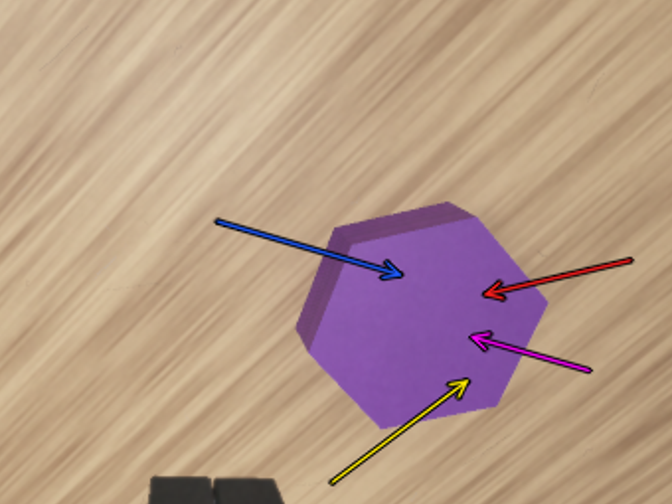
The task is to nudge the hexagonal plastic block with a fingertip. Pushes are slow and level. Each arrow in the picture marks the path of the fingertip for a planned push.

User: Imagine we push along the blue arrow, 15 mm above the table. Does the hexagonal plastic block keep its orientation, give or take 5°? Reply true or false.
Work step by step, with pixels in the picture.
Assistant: The push goes from (217, 221) to (399, 274).
In the picture, it goes mostly right.
The center of mass is at (414, 315). Projected to the push's height, it's at (419, 321).
The push's line passes above the center of mass.
Pushing right, above the center of mass, turns it clockwise.
Answer: false
